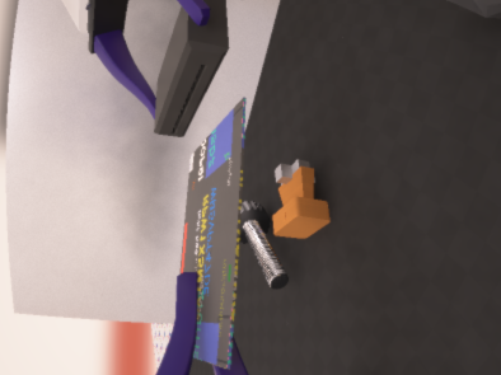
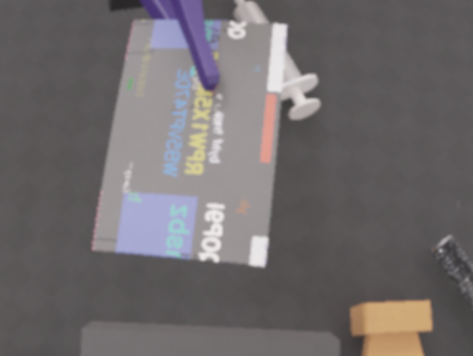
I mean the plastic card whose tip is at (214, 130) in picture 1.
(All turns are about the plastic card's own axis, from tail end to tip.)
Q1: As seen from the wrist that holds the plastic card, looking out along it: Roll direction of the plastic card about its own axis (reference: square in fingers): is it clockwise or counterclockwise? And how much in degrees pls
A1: clockwise, 21°
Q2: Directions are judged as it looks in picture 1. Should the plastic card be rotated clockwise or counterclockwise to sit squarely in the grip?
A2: counterclockwise
